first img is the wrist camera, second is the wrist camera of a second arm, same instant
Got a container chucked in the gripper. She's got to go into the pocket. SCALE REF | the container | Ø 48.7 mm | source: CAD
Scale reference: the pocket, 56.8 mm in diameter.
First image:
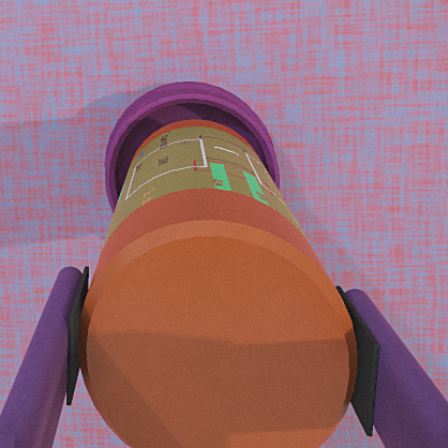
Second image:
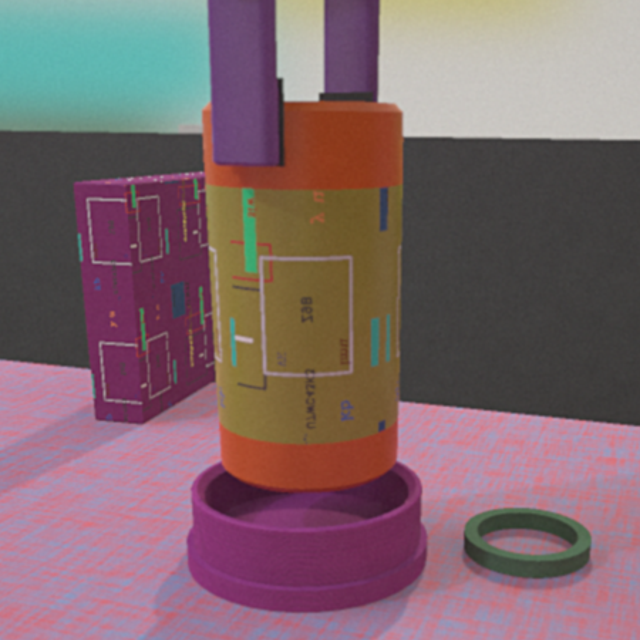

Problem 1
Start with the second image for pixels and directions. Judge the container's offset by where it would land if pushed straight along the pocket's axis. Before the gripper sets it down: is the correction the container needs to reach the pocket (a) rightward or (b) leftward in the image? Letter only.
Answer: b

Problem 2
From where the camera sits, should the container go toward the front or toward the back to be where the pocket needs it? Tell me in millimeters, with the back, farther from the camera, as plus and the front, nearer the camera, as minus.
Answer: -1.2 mm

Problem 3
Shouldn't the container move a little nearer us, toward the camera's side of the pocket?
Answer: Yes
